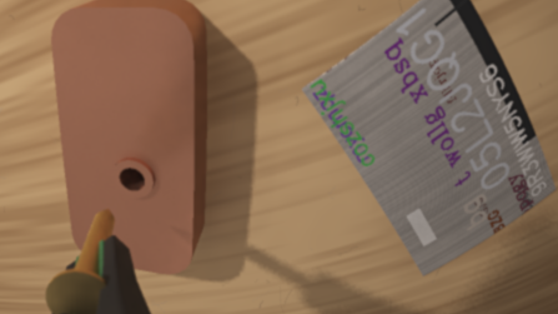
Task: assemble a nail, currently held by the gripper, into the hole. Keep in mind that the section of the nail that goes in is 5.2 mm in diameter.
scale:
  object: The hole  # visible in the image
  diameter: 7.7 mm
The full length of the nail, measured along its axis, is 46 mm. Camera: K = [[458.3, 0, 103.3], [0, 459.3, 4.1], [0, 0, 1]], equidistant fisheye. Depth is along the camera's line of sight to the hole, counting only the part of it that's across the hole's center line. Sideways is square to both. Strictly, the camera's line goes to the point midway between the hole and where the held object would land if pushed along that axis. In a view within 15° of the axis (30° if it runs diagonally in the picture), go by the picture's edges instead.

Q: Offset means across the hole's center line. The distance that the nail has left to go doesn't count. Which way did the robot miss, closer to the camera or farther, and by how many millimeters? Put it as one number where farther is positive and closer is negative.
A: +2.4 mm
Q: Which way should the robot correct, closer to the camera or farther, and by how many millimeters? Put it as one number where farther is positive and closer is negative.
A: -2.4 mm
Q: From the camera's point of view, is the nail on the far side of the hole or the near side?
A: The far side
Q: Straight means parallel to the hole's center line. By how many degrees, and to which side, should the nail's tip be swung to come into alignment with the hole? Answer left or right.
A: 7 degrees, right
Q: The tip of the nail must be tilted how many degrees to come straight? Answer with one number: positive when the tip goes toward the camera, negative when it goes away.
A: +21°
